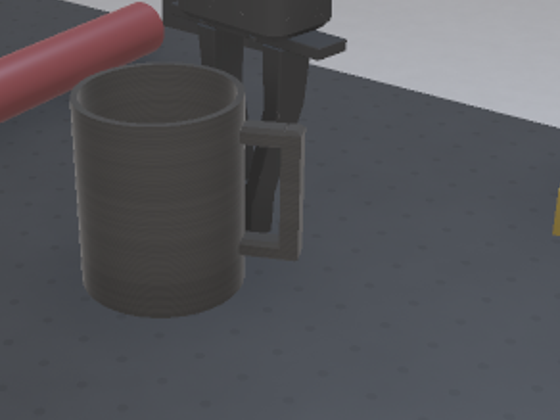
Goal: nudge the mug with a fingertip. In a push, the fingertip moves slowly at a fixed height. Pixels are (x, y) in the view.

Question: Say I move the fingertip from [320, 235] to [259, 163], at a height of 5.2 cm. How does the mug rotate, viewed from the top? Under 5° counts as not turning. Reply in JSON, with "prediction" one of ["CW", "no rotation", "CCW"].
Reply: {"prediction": "CCW"}
